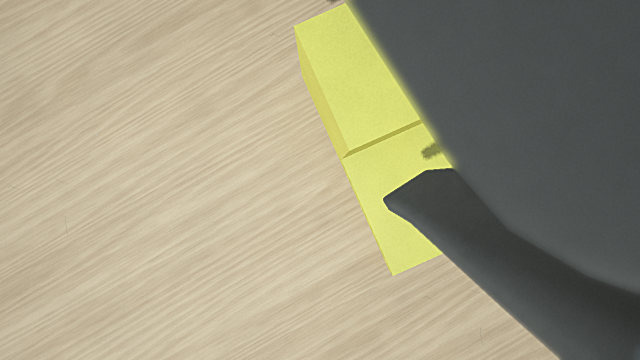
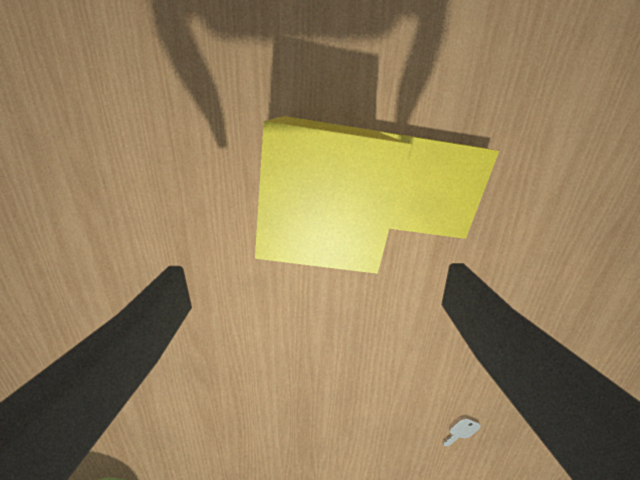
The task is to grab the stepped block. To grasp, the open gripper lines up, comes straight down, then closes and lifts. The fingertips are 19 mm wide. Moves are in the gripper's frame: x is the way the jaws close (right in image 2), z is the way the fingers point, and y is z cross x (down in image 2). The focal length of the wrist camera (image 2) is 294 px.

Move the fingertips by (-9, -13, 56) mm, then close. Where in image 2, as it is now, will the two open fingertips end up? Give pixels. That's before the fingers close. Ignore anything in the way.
(208, 205) and (388, 204)

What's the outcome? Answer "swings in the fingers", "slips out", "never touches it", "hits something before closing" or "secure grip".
secure grip

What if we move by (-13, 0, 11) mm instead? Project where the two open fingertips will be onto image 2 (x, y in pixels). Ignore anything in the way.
(165, 273) and (401, 270)

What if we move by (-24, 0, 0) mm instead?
(119, 289) and (378, 286)

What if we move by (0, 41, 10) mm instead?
(214, 353) and (420, 350)

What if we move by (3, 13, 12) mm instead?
(212, 298) and (434, 295)
